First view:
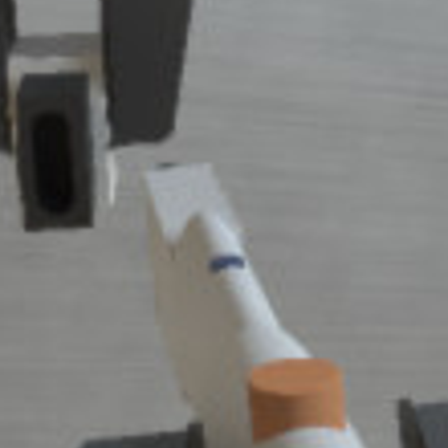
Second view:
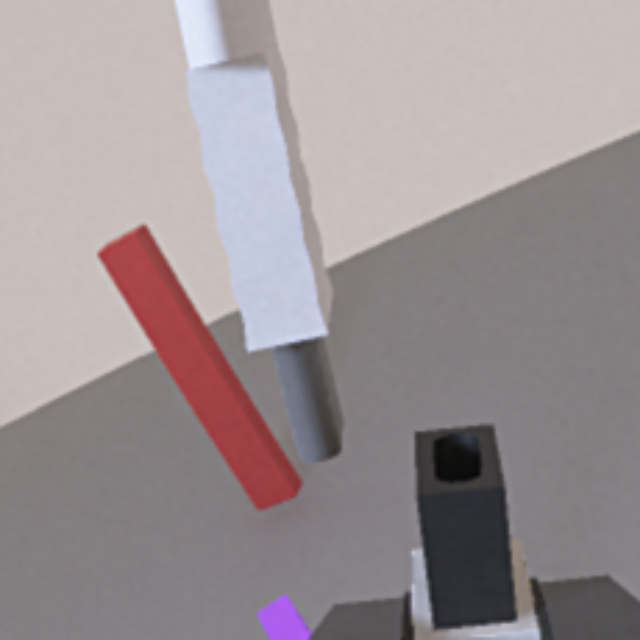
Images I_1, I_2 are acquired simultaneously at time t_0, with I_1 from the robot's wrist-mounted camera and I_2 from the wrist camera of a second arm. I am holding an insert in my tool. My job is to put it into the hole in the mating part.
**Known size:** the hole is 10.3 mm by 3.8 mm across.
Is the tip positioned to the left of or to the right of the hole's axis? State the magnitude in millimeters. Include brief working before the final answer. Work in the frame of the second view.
Tip at (322, 440), hole at (457, 457)
Gap along the axis ≈ 0.6 mm
Pushed straight in, it lands at (323, 446)
Its miss has a component of 131.4 px to the left
Scale that way ≈ 12.31 px/mm
Offset = 131.4 / 12.31 = 10.7 mm
Final answer: left, 10.7 mm
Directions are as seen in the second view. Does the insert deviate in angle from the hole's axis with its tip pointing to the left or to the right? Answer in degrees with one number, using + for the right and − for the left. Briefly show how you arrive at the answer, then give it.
Tip at (322, 440)
30 mm back along its center line: (240, 83)
If it were straight, that would be at (277, 77)
The difference has a component of 37.4 px to the left
At about 12.94 px/mm, that's 37.4 / 12.94 = 2.9 mm
Its back end leans asin(2.9 / 30) = 6° that way, so its tip points to the right
Final answer: 6
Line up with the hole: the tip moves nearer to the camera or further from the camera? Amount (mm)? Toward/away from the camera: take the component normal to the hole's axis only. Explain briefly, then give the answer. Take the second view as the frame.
The second view: tip at (322, 440), hole at (457, 457)
The first view: tip at (171, 211), hole at (53, 163)
Let g be the gap along the axis, d the offset away from the second view's camera, and s the offset to the right in the second view
s ≈ -10.7 mm
In the second view it looks 2.5 mm out along the axis: 0.93 g + 0.38 d + 0.02 s = 2.5
In the first view it looks 1.8 mm out along the axis: 0.25 g + 0.91 d + 0.35 s = 1.8
Solving: g = 0.5 mm, d = 6.0 mm
Final answer: nearer, 6.0 mm
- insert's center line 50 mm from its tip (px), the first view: (246, 405)
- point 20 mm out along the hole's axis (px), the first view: (39, 221)
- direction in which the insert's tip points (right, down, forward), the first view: [-0.23, -0.26, 0.94]
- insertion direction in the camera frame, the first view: [-0.14, -0.26, 0.96]
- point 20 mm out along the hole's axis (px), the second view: (432, 207)
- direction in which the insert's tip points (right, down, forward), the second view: [0.16, 0.91, 0.37]
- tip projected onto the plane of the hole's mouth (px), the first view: (171, 210)
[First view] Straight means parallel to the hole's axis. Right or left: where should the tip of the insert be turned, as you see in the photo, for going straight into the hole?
right
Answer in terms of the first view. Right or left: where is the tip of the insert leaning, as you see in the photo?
left
